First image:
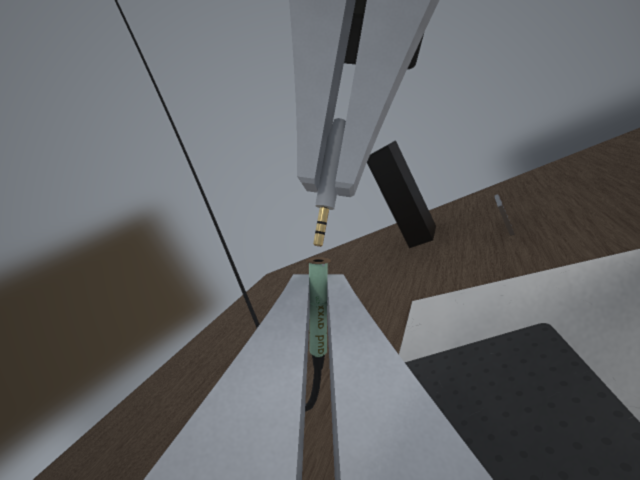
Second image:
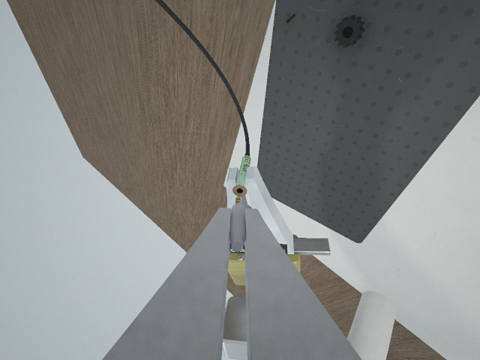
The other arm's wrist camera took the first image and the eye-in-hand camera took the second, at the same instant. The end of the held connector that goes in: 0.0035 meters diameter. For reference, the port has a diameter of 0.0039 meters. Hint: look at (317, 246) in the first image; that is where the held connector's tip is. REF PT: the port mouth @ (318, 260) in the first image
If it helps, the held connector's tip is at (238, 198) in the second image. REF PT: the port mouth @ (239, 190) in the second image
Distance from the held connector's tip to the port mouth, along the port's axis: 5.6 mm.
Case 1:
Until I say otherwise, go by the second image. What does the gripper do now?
Swing the held connector's back end 4 deg left and 19 deg farther from the camera, pivoting on its tip. Move the held connector 1.1 mm closer to the camera. Then guide it straight in.
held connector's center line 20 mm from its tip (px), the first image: (327, 191)
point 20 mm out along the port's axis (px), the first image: (318, 204)
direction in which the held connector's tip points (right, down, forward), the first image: [-0.18, 0.98, -0.08]
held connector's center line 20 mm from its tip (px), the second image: (238, 214)
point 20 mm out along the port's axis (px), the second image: (234, 214)
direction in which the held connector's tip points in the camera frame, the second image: [0.01, -0.35, 0.94]
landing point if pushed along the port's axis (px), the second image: (239, 192)
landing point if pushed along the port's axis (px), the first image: (317, 261)
